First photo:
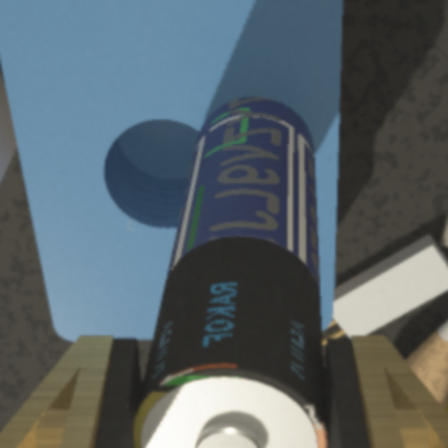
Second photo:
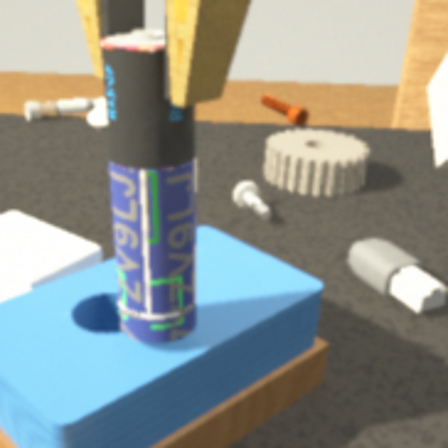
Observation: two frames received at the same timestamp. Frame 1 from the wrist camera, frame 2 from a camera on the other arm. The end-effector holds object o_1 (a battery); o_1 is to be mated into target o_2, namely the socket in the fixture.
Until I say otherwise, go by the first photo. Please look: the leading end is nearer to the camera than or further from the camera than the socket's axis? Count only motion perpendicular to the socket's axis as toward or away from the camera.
Nearer
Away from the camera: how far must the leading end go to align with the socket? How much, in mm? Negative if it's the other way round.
5.7
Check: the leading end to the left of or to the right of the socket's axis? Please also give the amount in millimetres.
14.0 mm right
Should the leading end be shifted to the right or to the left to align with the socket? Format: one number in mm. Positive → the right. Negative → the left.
-14.0
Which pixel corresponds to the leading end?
(254, 153)
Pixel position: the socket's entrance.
(163, 175)
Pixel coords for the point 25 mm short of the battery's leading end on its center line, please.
(247, 234)
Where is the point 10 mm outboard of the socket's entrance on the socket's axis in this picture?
(159, 205)
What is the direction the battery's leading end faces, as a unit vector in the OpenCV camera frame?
[0.06, -0.59, 0.81]
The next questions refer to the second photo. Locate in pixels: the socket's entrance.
(109, 312)
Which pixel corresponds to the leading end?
(159, 323)
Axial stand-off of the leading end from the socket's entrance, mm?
2.2 mm
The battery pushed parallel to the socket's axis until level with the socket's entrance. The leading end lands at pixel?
(159, 331)
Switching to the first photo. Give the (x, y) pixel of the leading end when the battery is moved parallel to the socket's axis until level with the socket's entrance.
(254, 147)
